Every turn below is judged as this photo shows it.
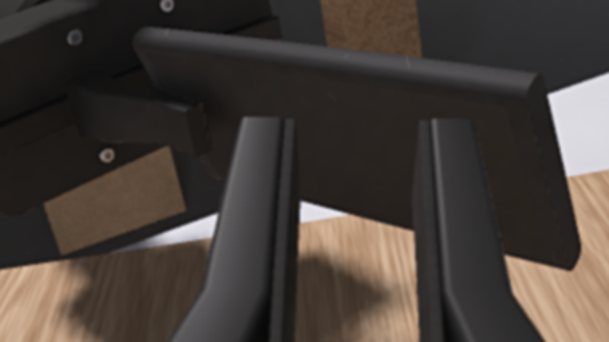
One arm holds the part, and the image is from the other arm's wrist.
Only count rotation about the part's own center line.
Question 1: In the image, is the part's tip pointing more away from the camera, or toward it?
toward

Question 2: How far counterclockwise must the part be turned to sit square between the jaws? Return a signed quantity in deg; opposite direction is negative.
-18.5
